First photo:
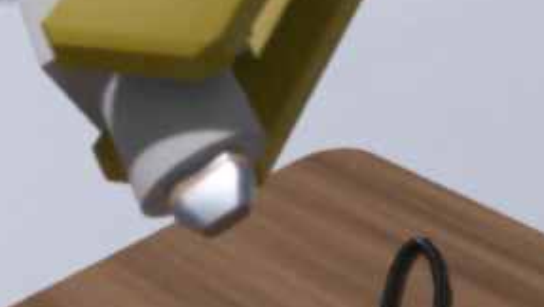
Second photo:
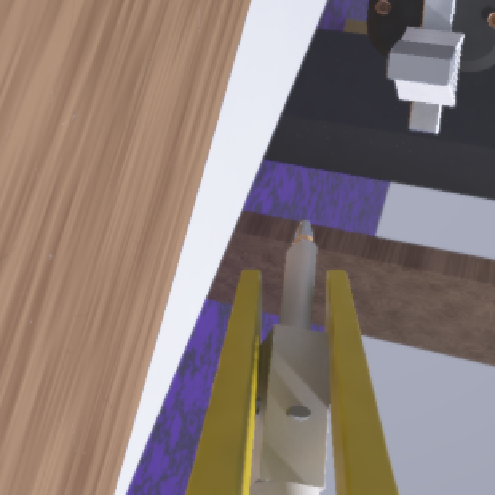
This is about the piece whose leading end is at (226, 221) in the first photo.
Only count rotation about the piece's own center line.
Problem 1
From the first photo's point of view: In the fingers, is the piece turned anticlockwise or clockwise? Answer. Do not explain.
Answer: Anticlockwise
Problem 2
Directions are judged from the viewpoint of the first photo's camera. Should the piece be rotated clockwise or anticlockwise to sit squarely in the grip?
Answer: Clockwise
